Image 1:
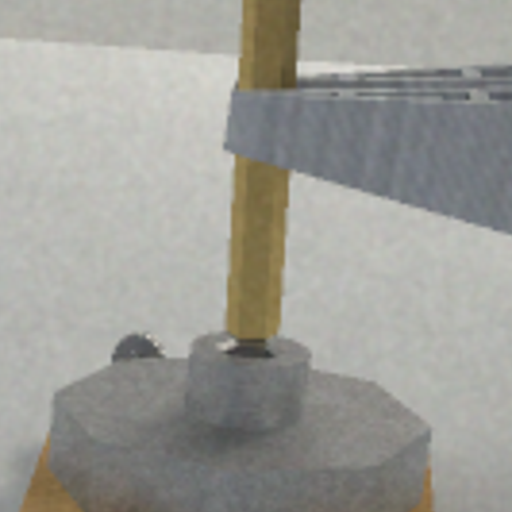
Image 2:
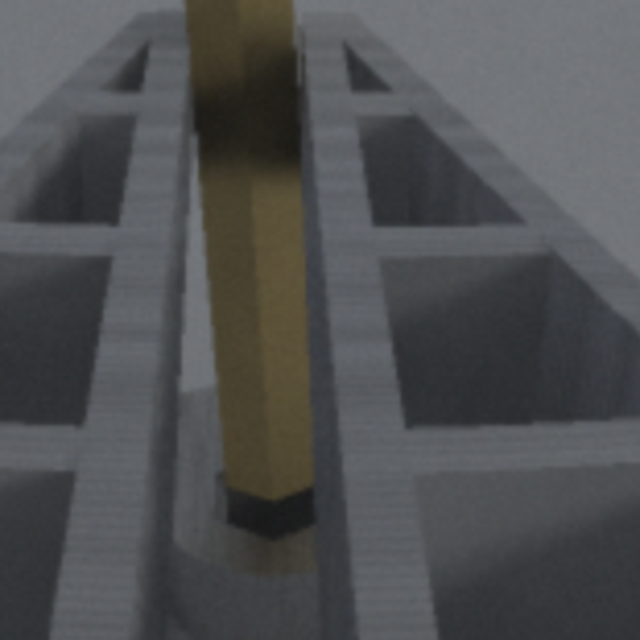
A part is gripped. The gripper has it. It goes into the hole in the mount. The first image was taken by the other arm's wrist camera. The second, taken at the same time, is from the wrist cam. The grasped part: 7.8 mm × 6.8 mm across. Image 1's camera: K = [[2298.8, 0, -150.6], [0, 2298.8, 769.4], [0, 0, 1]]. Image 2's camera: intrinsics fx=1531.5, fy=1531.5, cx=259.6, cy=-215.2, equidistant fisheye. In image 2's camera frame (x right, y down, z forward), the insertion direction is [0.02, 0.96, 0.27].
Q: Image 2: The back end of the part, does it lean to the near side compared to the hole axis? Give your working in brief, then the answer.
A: If it were straight, the part would be seen about 49° from end-on
It's seen about 52° from end-on
Its back end leans 52 - 49 = 3° to the far side, so its tip points to the near side
Answer: no

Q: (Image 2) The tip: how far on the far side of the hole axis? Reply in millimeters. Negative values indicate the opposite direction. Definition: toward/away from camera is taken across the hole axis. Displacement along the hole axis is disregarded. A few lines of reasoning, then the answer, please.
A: Image 2: tip at (273, 473), hole at (273, 495)
Image 1: tip at (252, 333), hole at (250, 348)
Let g be the gap along the axis, d the offset away from image 2's camera, and s the offset to the right in image 2
s ≈ 0.0 mm
In image 2 it looks 1.7 mm out along the axis: 0.74 g + 0.67 d = 1.7
In image 1 it looks 0.0 mm across the axis (right is positive): -1.0 d = 0.0
Solving: g = 2.3 mm, d = 0.0 mm
Answer: 0.0

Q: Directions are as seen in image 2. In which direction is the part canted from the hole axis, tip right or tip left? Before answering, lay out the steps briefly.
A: Tip at (273, 473)
30 mm back along its center line: (247, 110)
If it were straight, that would be at (265, 120)
The difference has a component of 17.5 px left
At about 15.5 px/mm, that's 17.5 / 15.5 = 1.1 mm
Its back end leans asin(1.1 / 30) = 2° that way, so its tip points right
Answer: right
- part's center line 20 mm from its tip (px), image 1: (260, 196)
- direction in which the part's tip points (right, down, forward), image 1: [0.03, 0.87, 0.48]
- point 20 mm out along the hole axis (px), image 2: (269, 278)
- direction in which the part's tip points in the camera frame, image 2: [0.06, 0.97, 0.22]
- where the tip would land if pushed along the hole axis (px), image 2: (273, 495)
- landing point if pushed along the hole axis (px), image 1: (250, 348)

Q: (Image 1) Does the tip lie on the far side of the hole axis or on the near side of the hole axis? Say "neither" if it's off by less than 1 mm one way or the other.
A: neither

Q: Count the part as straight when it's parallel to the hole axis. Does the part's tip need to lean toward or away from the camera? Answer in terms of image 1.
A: It needs to lean toward the camera.
